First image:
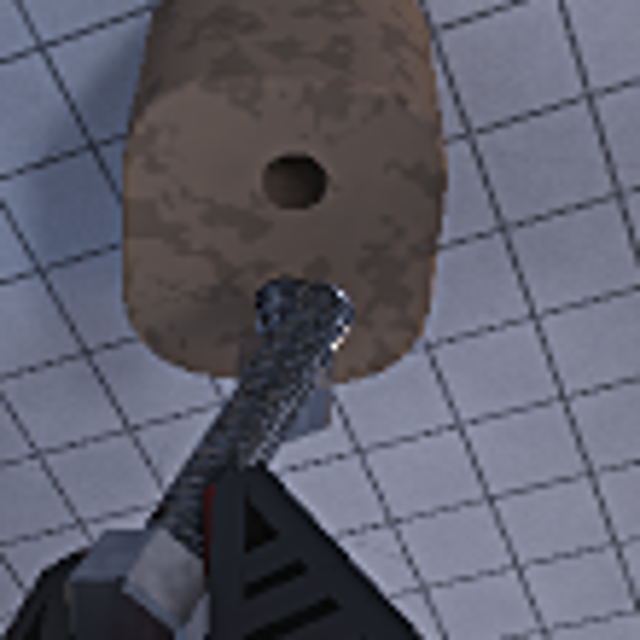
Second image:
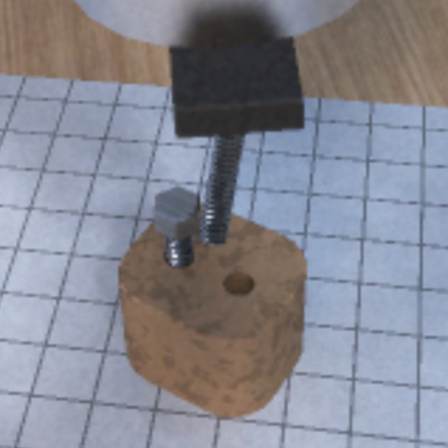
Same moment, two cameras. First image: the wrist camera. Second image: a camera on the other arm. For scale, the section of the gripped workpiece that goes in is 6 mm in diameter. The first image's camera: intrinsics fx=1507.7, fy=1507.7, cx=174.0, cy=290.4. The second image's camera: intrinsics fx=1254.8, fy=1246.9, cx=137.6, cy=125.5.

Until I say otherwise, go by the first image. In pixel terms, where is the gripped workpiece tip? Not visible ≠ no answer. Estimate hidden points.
[325, 307]
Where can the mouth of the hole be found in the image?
[294, 182]
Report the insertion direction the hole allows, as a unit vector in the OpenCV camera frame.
[0.08, -0.58, 0.81]
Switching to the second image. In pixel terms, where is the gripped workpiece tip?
[212, 238]
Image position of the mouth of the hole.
[238, 283]
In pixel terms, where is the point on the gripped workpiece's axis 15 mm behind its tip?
[223, 173]
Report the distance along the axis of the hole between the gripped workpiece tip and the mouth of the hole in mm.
14.9 mm
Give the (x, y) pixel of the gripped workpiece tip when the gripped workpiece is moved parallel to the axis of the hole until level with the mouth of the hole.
[213, 286]
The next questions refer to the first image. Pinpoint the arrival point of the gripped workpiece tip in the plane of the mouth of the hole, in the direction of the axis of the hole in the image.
[324, 219]
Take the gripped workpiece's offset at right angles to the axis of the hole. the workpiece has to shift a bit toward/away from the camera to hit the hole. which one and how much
toward, 4.4 mm
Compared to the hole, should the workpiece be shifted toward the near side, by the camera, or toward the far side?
Toward the near side, 4.4 mm.
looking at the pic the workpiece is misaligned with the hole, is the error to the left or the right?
to the right
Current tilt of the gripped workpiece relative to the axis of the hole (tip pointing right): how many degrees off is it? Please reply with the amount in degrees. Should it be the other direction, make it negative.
20
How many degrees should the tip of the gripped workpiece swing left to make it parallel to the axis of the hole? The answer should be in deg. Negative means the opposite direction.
20
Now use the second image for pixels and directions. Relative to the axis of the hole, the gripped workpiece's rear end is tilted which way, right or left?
Right
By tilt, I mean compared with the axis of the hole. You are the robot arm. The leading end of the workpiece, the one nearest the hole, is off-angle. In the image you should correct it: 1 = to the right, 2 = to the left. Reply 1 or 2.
1
